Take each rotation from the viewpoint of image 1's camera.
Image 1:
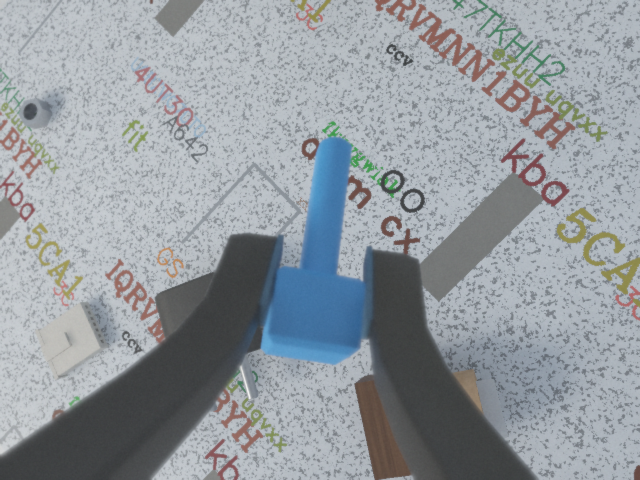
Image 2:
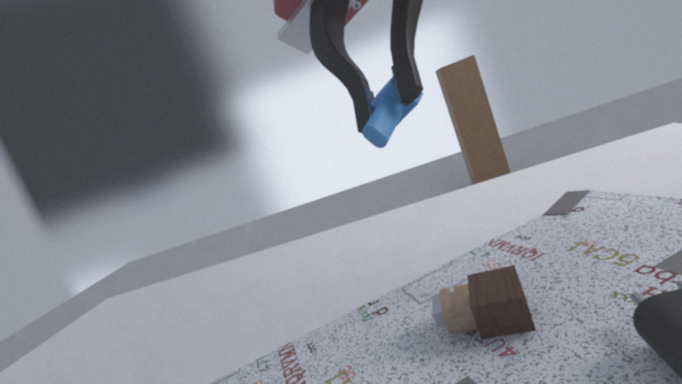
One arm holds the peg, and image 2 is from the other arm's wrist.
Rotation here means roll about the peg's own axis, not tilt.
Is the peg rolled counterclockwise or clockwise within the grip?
clockwise

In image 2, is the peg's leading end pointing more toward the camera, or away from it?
toward
